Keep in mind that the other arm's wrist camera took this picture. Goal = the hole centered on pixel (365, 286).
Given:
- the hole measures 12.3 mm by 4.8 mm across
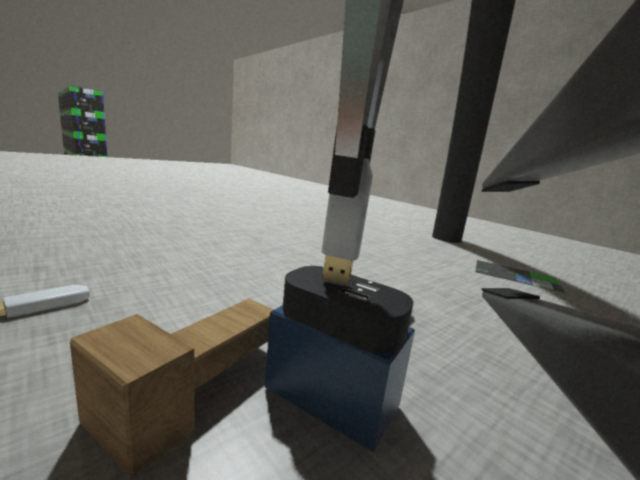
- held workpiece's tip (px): [336, 280]
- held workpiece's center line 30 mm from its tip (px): [346, 214]
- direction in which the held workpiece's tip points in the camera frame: [-0.13, 0.95, 0.27]
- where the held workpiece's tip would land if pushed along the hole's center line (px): [335, 284]
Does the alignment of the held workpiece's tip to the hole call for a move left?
no
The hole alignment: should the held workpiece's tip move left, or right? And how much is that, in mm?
right, 13 mm
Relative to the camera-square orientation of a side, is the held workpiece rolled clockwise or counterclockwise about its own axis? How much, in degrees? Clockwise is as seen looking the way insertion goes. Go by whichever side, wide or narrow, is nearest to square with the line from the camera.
clockwise, 11°
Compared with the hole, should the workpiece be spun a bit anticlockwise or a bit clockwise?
clockwise
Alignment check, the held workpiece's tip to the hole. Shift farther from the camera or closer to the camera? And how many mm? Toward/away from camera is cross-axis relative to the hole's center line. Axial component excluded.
farther, 3 mm
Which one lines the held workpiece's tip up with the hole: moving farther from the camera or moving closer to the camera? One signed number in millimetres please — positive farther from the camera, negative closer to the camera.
3
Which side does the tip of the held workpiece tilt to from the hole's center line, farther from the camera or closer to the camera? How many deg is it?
0°
